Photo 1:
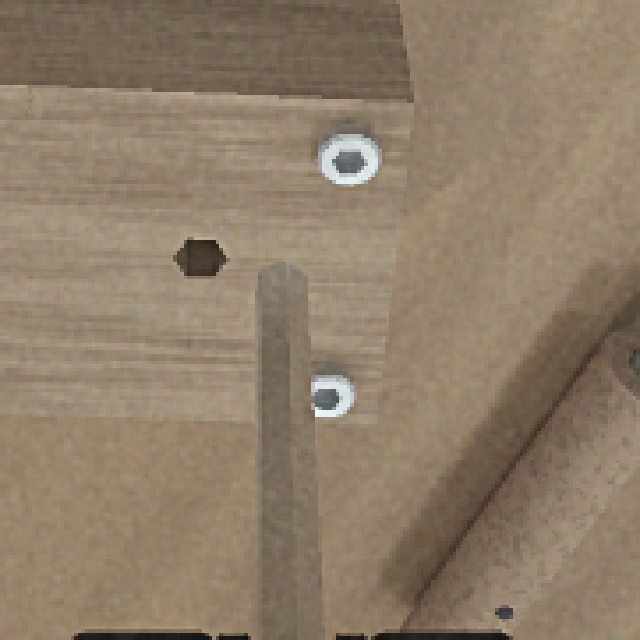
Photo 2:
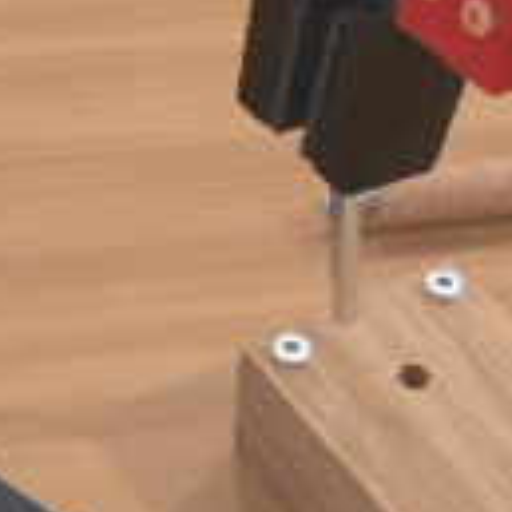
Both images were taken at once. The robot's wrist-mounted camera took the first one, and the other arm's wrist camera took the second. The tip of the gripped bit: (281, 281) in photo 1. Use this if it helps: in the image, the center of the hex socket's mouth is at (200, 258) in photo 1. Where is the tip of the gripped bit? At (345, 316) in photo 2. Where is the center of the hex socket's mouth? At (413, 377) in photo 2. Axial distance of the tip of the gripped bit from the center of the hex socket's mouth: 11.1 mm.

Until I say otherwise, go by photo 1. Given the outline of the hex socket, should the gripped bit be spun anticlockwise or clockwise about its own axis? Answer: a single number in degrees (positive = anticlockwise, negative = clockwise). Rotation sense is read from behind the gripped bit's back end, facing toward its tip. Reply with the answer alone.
-22
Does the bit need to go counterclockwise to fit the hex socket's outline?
No
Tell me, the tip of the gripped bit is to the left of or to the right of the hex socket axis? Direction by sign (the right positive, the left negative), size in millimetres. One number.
7.2
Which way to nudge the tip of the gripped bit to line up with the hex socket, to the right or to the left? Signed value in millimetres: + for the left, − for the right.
7.2
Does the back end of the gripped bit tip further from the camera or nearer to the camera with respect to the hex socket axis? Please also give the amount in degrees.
7° nearer
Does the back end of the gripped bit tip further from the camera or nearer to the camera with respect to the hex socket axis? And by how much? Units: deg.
7° nearer
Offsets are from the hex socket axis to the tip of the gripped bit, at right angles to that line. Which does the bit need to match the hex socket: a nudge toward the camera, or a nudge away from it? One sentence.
It needs a nudge away from the camera.
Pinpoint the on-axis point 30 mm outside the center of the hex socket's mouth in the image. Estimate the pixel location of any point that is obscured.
(184, 567)
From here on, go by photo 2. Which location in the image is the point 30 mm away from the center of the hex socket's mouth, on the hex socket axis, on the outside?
(436, 227)
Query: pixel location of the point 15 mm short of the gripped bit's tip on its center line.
(344, 245)
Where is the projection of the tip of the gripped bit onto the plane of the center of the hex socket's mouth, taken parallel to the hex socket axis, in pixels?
(339, 368)
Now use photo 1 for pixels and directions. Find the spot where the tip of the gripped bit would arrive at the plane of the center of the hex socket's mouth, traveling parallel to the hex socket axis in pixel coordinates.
(279, 188)
